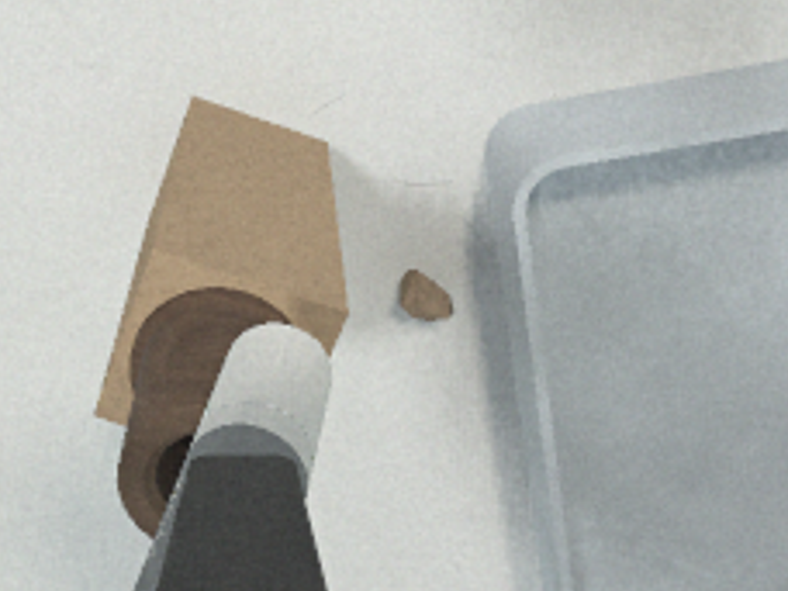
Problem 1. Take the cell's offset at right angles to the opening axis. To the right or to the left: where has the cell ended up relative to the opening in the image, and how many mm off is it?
To the right, 9.2 mm
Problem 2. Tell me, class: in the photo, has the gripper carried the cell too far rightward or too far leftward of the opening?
It has carried it too far rightward.
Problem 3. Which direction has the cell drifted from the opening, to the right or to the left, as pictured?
It has drifted to the right.
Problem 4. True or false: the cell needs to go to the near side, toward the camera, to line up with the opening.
False
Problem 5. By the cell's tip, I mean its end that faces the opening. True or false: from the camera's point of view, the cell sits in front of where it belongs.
True
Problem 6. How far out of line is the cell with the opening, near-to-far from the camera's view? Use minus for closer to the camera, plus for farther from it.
-19.8 mm
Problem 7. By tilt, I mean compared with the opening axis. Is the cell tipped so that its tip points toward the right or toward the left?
Its tip points toward the right.
